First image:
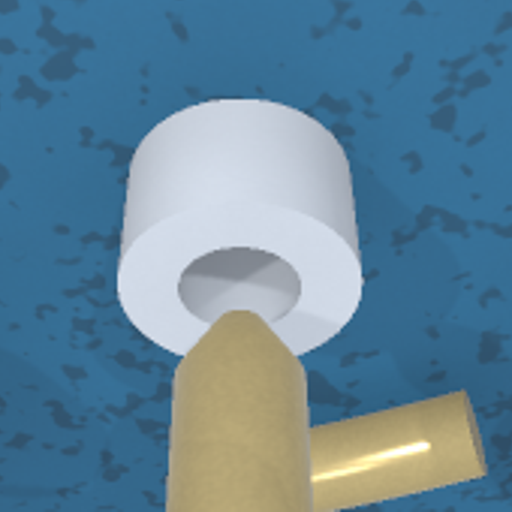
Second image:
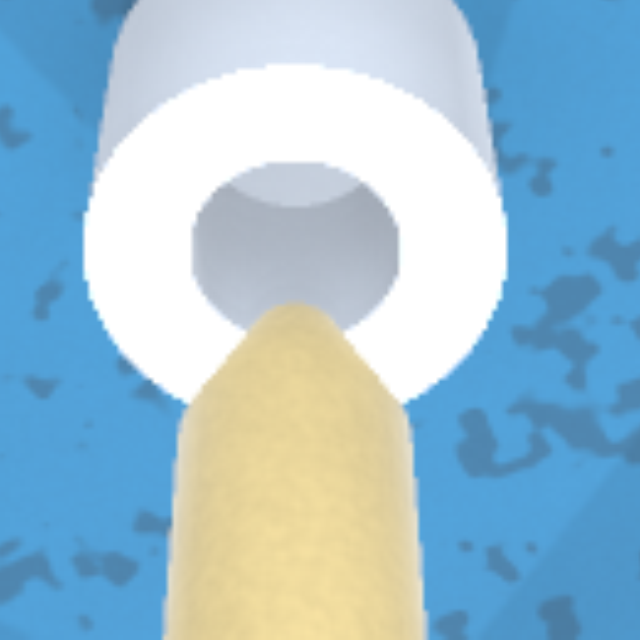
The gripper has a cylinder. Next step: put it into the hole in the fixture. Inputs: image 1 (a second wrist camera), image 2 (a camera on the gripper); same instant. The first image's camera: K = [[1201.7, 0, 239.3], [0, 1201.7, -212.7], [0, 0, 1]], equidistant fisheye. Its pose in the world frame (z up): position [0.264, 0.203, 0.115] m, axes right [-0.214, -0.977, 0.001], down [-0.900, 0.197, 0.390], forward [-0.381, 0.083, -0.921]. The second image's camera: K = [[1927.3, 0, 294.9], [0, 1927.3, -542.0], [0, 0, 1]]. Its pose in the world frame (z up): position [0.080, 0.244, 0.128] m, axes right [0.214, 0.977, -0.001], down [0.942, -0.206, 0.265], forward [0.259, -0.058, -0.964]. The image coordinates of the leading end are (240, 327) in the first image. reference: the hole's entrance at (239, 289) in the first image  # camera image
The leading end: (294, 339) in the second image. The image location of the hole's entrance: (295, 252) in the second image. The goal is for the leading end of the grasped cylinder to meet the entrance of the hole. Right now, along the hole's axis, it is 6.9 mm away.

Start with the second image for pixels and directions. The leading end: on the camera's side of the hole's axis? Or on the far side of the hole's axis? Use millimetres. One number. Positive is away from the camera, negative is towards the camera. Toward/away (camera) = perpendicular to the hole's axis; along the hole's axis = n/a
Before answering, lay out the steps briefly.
The second image: leading end at (294, 339), hole at (295, 252)
The first image: leading end at (240, 327), hole at (239, 289)
Let g be the gap along the axis, d the offset away from the second image's camera, and s the offset to the right in the second image
s ≈ 0.0 mm
In the second image it looks 5.1 mm out along the axis: 0.61 g + 0.79 d = 5.1
In the first image it looks 4.3 mm out along the axis: 0.73 g - 0.68 d = 4.3
Solving: g = 6.9 mm, d = 1.1 mm
Final answer: 1.1

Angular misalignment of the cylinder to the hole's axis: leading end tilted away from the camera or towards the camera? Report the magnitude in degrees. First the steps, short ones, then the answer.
If it were straight, the cylinder would be seen about 40° from end-on
It's seen about 43° from end-on
Its back end leans 43 - 40 = 3° away from the camera, so its leading end points towards the camera
Final answer: towards, 3°
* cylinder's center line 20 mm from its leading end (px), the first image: (239, 466)
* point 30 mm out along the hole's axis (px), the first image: (240, 504)
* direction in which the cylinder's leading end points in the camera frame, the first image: [0.00, -0.34, 0.94]
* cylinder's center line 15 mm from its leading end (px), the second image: (294, 541)
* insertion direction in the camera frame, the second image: [0.00, -0.27, 0.96]
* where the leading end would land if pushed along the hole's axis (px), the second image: (294, 266)
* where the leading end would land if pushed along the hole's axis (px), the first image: (240, 283)
